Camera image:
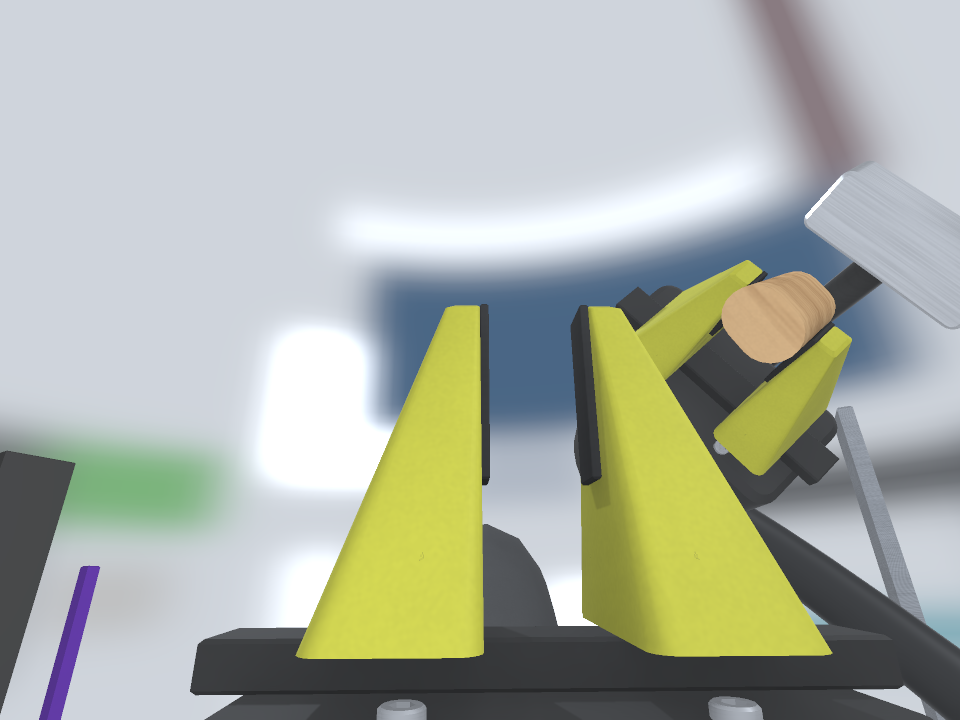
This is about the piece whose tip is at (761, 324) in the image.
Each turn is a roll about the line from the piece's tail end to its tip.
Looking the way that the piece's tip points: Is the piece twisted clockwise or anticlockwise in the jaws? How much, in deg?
8° anticlockwise
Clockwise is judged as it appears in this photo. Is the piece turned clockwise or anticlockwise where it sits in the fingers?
clockwise
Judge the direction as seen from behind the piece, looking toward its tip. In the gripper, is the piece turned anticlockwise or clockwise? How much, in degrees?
8° anticlockwise
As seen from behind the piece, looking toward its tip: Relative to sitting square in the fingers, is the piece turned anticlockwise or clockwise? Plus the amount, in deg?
8° anticlockwise
